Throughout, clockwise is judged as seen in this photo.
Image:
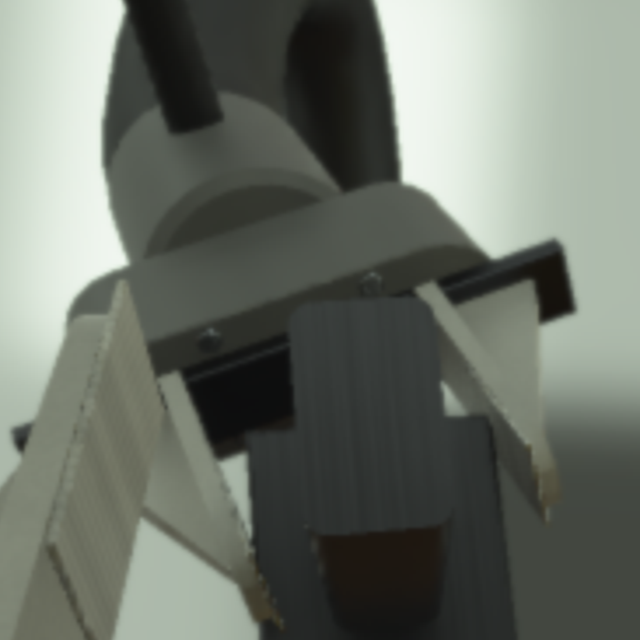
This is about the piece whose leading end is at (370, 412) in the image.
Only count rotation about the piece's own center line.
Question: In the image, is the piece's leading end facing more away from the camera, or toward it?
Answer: Toward

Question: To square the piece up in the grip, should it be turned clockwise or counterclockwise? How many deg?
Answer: Counterclockwise, 16.9 degrees
